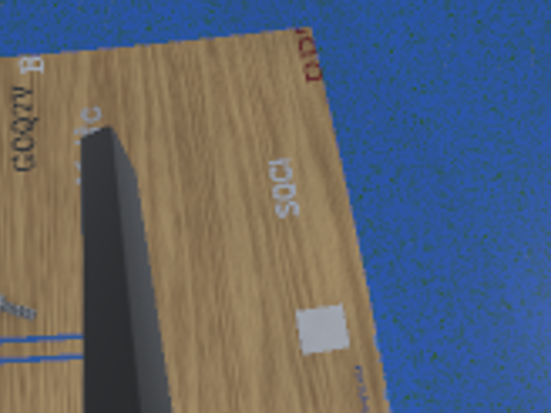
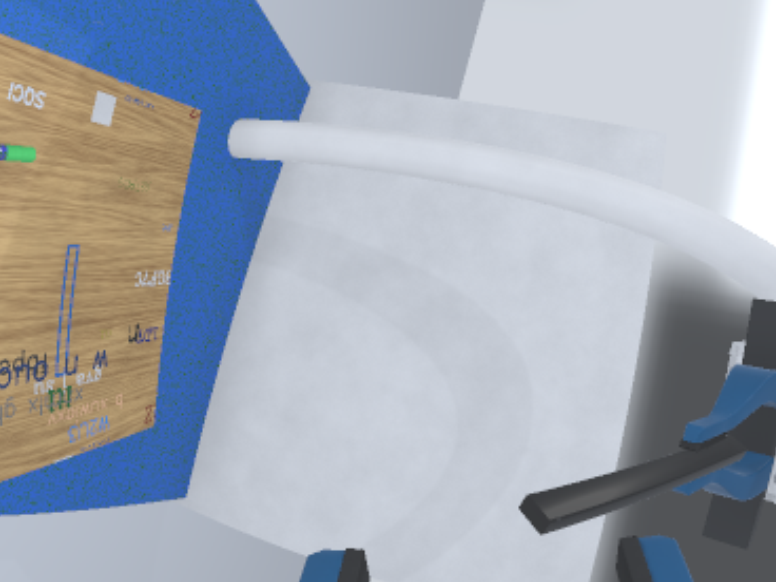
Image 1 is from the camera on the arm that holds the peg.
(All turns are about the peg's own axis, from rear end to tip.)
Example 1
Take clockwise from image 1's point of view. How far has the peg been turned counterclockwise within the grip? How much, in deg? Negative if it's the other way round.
23
